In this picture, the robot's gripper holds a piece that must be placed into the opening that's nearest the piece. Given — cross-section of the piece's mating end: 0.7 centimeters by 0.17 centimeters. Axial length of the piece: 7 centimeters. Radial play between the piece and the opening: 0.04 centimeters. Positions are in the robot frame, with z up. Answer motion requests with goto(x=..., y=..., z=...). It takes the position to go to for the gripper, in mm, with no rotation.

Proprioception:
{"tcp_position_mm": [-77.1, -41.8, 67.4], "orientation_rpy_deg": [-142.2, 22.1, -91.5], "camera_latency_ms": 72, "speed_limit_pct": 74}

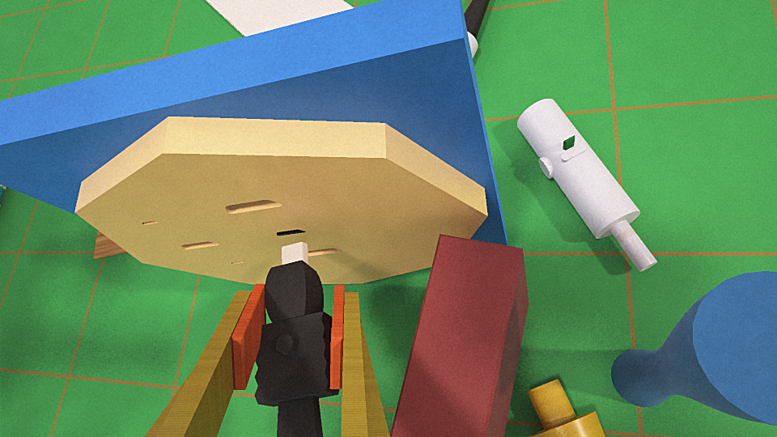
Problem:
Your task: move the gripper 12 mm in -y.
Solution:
goto(x=-77.1, y=-53.8, z=67.4)
